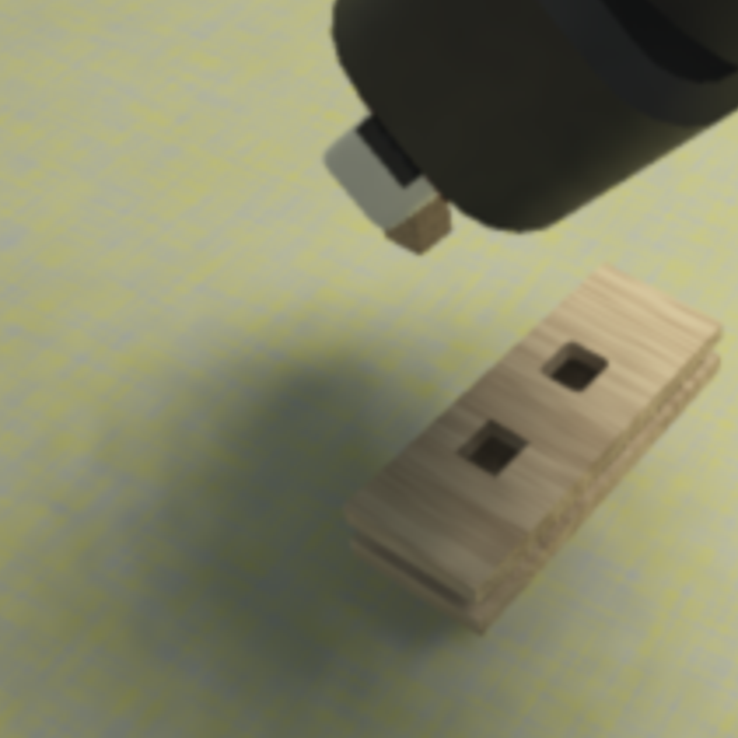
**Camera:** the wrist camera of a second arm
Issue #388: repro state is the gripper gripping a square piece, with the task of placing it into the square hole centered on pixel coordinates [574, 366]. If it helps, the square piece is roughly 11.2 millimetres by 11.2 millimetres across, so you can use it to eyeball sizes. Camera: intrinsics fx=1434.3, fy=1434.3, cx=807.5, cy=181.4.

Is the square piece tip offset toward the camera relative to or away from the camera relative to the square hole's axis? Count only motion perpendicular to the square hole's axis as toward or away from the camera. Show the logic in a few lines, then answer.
Lower end at (418,233), square hole at (574,366)
Gap along the axis ≈ 23.8 mm
Pushed straight in, it lands at (428,308)
Its miss has a component of 72.9 px away from the camera
Scale that way ≈ 3.23 px/mm
Offset = 72.9 / 3.23 = 22.6 mm
Answer: away
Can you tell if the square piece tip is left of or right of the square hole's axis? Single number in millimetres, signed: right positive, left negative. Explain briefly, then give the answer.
Lower end at (418,233), square hole at (574,366)
Gap along the axis ≈ 23.8 mm
Pushed straight in, it lands at (428,308)
Its miss has a component of 141.1 px left
Scale that way ≈ 4.48 px/mm
Offset = 141.1 / 4.48 = 31.5 mm
Answer: -31.5
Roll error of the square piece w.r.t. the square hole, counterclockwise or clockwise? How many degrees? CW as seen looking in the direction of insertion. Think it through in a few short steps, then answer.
Across its lower end, its midline runs from (402,246) to (434,221)
Matched to the square hole, that would run from (402,246) to (434,221)
So it's rolled about 0°
Answer: 0°
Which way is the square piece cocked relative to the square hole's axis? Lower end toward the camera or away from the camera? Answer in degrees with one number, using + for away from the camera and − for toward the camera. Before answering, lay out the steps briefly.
If it were straight, the square piece would be seen about 47° from end-on
It's seen about 47° from end-on
Its tail end leans 47 - 47 = 0°
Answer: 0
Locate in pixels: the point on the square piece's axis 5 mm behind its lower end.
(416,217)
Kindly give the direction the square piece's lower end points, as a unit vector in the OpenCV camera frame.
[-0.09, 0.75, 0.66]
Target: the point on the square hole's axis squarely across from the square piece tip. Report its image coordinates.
(572,292)
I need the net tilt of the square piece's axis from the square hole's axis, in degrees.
0°
